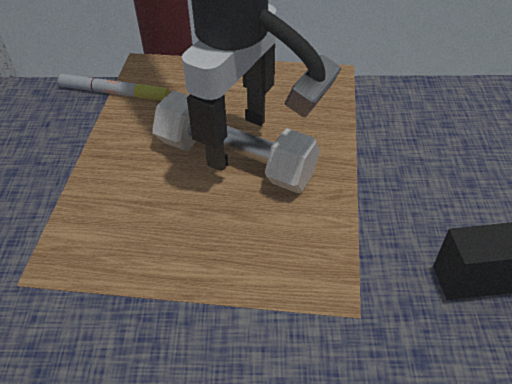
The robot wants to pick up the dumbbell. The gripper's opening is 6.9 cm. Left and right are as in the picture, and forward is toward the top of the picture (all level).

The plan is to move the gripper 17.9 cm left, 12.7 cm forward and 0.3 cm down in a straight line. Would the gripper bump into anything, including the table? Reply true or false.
true
